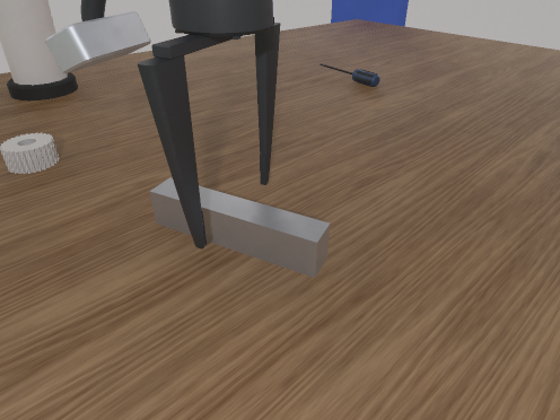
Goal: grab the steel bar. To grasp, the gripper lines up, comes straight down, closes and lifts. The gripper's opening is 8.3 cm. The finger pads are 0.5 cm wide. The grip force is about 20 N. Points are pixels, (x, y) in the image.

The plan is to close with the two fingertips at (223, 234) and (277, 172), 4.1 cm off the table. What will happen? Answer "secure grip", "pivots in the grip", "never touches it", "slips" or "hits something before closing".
never touches it
